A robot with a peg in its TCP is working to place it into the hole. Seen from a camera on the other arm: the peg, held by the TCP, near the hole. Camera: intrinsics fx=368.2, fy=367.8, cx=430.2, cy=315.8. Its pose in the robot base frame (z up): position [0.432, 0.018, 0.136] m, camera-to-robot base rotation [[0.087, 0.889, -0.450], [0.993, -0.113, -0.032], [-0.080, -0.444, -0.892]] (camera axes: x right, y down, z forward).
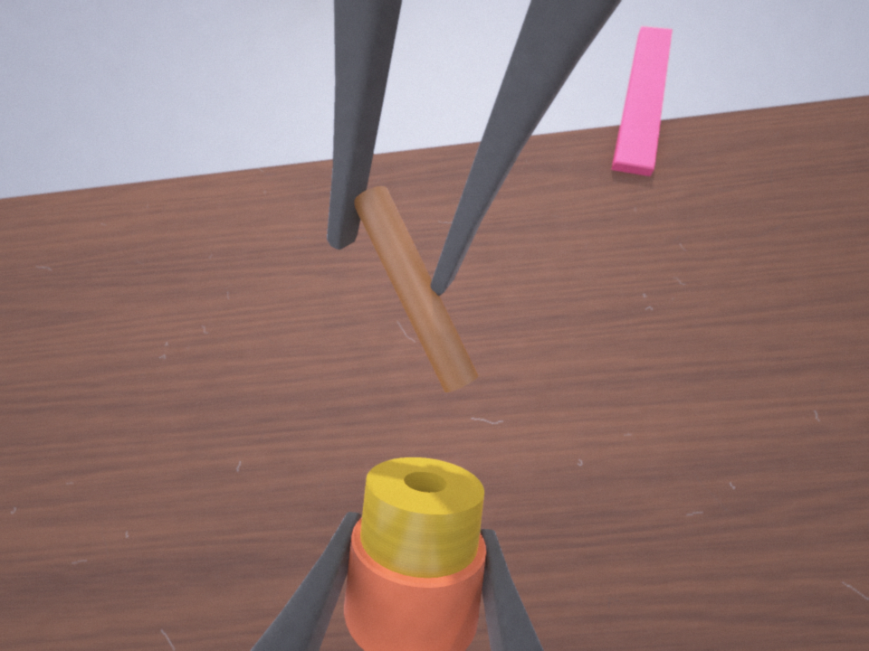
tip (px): [461, 383]
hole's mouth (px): [425, 481]
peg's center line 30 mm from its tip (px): [392, 241]
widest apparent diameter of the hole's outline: 43 px
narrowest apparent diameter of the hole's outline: 20 px
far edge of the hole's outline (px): [427, 472]
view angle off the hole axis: 65°
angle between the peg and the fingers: 56°
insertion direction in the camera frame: [-0.11, 0.99, 0.01]
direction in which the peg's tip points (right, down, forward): [0.44, 0.90, -0.02]
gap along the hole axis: 19.1 mm
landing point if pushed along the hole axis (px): [450, 483]
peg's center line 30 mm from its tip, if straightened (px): [479, 225]
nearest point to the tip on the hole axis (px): [436, 381]
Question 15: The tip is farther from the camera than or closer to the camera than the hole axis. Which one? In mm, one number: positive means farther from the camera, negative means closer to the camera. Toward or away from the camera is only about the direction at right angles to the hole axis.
0.7
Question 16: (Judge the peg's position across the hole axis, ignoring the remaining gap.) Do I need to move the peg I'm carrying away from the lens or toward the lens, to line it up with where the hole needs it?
I need to move it toward the lens.
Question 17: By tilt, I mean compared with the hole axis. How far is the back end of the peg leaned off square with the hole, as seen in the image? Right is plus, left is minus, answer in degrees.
-32°
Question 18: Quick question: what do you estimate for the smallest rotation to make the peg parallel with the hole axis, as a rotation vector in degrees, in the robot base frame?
[-15, 1, -29]
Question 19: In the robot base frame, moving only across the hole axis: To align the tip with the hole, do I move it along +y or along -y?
-y
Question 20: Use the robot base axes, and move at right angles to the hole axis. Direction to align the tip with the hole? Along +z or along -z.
+z
